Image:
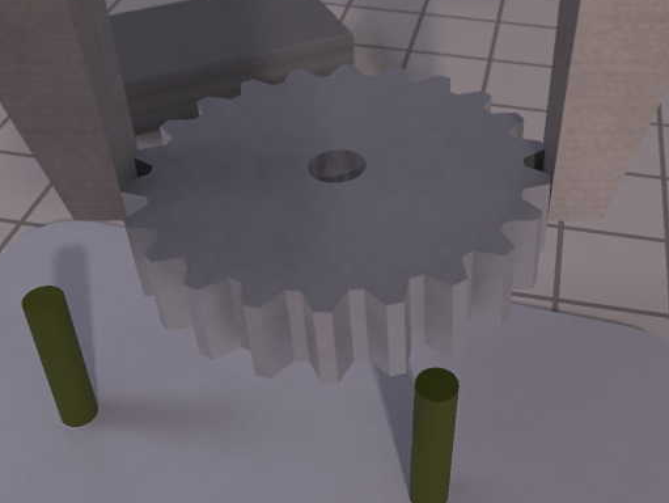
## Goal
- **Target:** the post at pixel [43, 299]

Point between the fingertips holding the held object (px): [339, 202]
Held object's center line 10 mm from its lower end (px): [337, 166]
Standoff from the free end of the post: 9.9 mm
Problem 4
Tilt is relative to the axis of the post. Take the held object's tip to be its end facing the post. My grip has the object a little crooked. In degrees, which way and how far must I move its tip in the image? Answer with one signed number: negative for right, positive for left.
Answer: 2°
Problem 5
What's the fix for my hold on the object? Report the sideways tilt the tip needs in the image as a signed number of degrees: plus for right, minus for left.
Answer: -2°
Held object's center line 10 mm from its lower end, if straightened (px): [341, 168]
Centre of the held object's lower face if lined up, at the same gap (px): [24, 242]
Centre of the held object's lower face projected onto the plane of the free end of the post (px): [343, 288]
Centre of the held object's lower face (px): [342, 232]
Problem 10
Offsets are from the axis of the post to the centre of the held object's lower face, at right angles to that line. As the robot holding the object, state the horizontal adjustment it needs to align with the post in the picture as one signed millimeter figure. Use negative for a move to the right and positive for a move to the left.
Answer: +38.3 mm
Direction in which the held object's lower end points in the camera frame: [0.03, 0.79, 0.61]
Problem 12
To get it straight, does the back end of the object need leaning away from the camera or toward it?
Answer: Toward the camera
